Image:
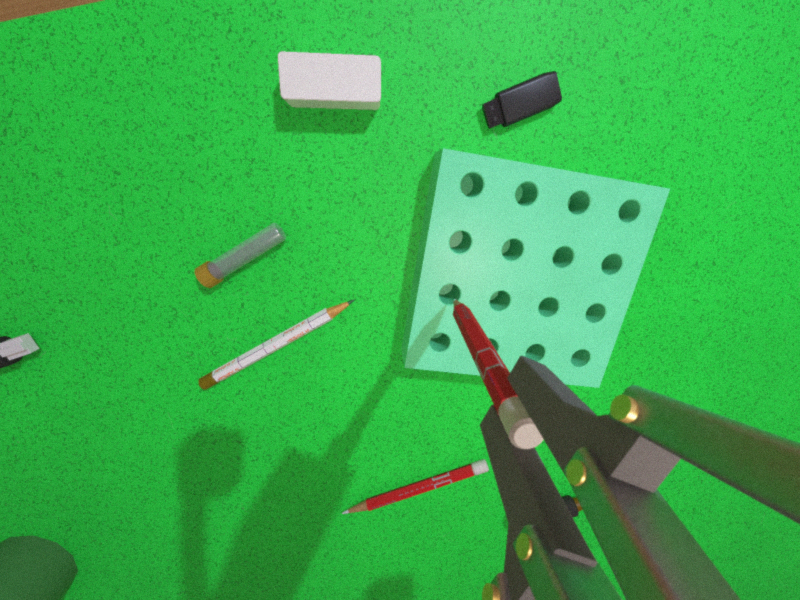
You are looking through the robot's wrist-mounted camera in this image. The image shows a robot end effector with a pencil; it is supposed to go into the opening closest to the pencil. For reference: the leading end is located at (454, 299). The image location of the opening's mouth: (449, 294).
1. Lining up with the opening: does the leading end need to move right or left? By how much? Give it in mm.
1 mm left

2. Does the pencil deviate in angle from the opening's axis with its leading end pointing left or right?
right

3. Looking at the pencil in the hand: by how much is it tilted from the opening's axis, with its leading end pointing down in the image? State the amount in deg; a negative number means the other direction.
1
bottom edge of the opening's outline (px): (449, 304)
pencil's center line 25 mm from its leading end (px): (462, 313)
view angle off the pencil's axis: 19 degrees
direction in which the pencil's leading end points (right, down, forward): [-0.01, -0.29, 0.96]
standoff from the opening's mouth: 9 mm
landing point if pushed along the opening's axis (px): (451, 295)
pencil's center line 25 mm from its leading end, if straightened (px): (465, 314)
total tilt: 4 degrees
